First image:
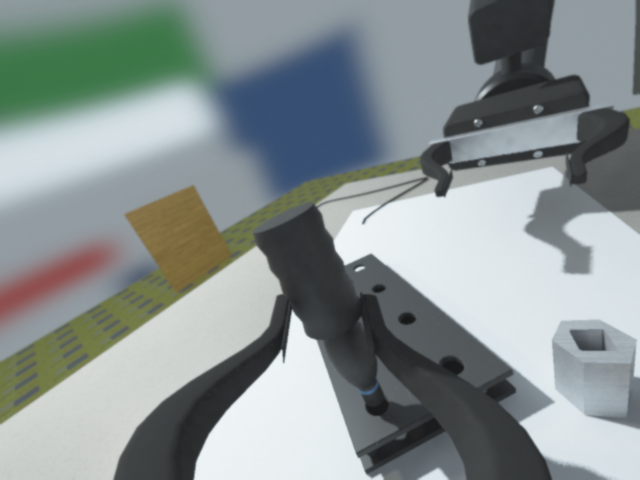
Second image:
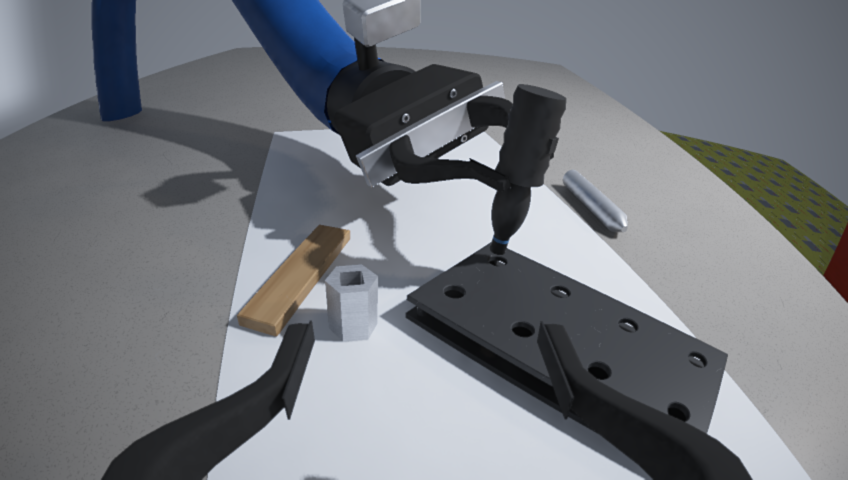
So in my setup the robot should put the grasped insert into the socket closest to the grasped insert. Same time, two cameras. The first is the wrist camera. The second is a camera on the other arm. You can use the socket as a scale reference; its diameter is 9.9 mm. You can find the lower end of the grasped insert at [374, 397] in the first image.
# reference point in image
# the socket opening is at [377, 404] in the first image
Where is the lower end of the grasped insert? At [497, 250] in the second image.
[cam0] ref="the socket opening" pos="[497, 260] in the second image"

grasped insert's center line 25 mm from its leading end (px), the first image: [351, 351]
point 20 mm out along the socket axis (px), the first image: [363, 371]
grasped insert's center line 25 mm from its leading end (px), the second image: [510, 208]
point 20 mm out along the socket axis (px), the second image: [503, 227]
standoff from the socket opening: 5.7 mm
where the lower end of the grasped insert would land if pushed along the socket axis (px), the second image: [495, 259]
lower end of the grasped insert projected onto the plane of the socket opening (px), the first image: [378, 406]

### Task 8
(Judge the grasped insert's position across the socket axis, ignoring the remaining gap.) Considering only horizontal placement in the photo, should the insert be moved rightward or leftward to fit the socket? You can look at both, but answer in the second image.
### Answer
It should be moved rightward.

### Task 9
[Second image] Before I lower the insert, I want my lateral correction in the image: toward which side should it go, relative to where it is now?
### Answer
The right.

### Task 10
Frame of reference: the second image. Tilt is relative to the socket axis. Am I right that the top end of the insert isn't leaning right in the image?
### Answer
No

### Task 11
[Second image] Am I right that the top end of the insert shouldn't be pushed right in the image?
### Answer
Yes

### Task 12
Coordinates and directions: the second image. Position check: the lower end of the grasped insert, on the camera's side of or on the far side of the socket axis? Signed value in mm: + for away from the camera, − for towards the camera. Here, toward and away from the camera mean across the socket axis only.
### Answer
0.6
